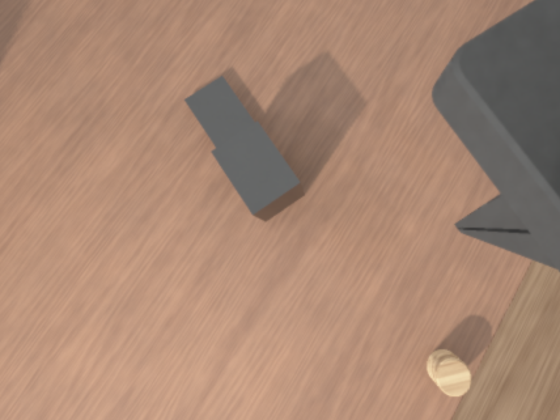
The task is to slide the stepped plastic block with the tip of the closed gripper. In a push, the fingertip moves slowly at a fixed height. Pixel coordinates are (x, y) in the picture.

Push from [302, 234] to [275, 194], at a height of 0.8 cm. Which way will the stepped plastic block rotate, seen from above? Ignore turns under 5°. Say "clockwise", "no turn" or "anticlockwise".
no turn
